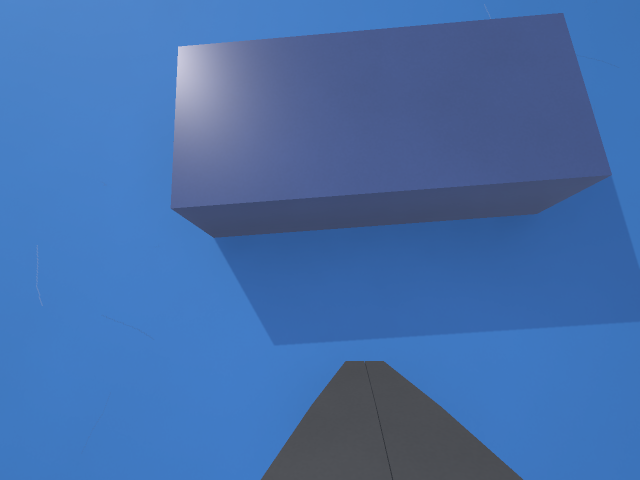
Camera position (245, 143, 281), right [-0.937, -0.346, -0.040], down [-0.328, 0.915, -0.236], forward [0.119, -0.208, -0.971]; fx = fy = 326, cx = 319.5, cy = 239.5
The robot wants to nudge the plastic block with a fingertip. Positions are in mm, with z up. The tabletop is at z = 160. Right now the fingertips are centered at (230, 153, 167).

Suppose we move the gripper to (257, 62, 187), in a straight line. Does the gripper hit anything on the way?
Yes

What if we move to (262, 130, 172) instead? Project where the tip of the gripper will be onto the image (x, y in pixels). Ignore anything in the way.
(297, 264)
